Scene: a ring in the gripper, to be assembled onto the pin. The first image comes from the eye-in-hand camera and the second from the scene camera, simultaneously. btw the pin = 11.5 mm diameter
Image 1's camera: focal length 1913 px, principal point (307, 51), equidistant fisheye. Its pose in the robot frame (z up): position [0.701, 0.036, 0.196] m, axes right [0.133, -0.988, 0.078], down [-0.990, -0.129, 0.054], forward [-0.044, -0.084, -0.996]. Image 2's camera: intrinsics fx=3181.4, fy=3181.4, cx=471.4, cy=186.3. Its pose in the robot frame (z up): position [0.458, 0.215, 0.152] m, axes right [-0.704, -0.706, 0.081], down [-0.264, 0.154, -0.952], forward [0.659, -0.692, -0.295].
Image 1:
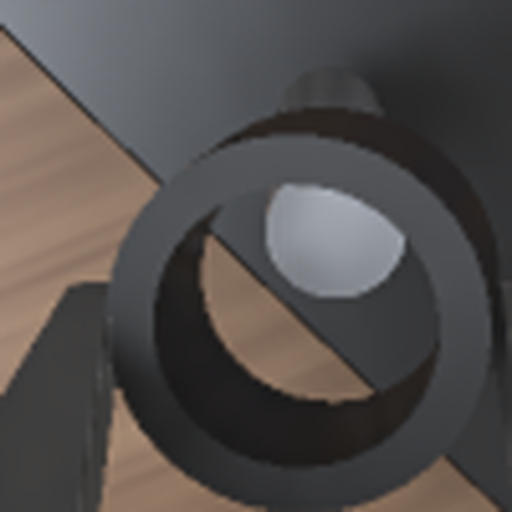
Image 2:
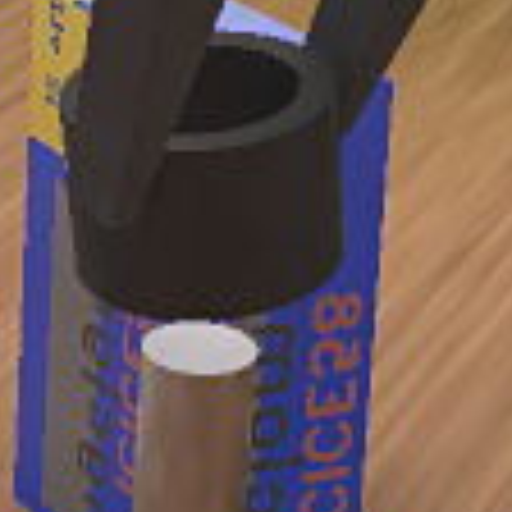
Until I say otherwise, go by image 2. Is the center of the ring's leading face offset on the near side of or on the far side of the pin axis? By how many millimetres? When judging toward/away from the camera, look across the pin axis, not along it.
1 mm to the near side
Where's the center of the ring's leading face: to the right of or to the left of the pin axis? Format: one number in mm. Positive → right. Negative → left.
0
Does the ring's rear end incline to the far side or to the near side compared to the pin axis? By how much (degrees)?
4° to the near side
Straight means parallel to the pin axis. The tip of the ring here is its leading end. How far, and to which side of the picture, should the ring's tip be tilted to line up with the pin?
7° to the left
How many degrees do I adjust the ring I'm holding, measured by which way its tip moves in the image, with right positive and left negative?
-7°
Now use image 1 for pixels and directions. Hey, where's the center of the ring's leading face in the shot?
(328, 277)
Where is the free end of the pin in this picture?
(335, 230)
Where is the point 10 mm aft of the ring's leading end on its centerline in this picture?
(311, 304)
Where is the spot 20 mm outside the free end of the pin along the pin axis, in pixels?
(339, 293)
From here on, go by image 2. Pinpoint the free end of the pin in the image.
(199, 347)
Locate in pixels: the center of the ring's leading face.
(210, 256)
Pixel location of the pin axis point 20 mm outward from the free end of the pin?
(212, 163)
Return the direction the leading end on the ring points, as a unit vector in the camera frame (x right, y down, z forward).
[0.03, 0.89, 0.46]
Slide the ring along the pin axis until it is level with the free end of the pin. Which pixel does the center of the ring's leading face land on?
(203, 354)
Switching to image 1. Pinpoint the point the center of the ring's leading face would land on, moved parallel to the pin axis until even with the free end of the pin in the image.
(326, 245)
